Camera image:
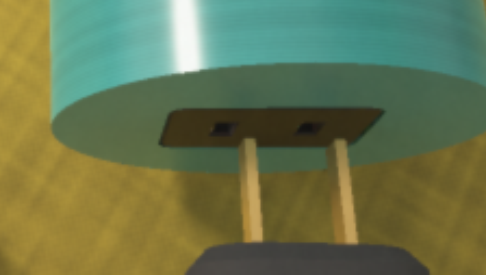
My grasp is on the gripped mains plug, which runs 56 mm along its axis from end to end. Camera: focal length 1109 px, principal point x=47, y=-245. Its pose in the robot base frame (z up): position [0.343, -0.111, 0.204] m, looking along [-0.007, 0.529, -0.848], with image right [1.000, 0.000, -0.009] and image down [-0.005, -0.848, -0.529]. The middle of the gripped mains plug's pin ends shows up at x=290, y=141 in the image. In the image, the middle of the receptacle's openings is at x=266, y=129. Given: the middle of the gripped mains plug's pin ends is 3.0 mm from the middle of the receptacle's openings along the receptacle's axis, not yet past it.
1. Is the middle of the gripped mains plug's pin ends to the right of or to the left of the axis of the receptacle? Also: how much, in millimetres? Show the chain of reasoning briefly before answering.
Tip at x=290, y=141, receptacle at x=266, y=129
Gap along the axis ≈ 3.0 mm
Pushed straight in, it lands at x=288, y=120
Its miss has a component of 22.6 px to the right
Scale that way ≈ 6.92 px/mm
Offset = 22.6 / 6.92 = 3.3 mm
=> Right, 3.3 mm

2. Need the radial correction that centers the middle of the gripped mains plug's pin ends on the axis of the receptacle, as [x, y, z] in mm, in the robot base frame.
[-2.3, 0.0, -5.3]

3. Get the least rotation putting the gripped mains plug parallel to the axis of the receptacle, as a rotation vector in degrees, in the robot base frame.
[0, 0, 1]

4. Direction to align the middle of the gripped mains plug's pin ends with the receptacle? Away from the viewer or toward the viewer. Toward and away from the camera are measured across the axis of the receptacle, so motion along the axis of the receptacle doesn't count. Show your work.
Tip at x=290, y=141, receptacle at x=266, y=129
Gap along the axis ≈ 3.0 mm
Pushed straight in, it lands at x=288, y=120
Its miss has a component of 7.9 px toward the viewer
Scale that way ≈ 1.65 px/mm
Offset = 7.9 / 1.65 = 4.8 mm
=> Away

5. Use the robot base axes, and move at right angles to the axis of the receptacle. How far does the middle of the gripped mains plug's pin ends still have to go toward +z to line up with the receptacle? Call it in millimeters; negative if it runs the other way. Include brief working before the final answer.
Move to the right ≈ -3.3 mm, along [0.98, 0.00, 0.19]
Move away from the viewer ≈ 4.8 mm, along [0.19, 0.00, -0.98]
z: -3.3 × 0.19 + 4.8 × -0.98 = -5.3 mm
=> -5.3

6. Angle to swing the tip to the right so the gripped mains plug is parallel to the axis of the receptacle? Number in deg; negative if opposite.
-1

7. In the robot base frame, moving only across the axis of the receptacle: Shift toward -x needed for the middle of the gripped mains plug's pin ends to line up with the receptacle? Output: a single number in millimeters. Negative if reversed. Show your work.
Move to the right ≈ -3.3 mm, along [0.98, 0.00, 0.19]
Move away from the viewer ≈ 4.8 mm, along [0.19, 0.00, -0.98]
x: -3.3 × 0.98 + 4.8 × 0.19 = -2.3 mm
=> 2.3

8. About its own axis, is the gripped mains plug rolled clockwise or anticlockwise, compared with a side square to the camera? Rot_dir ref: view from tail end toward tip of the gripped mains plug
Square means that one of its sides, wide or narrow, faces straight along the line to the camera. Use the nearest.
Clockwise
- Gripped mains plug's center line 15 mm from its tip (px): x=301, y=255
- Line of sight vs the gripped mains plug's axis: 77 deg
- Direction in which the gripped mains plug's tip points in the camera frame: [0.02, -0.85, 0.53]
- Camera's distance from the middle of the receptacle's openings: 17.7 cm
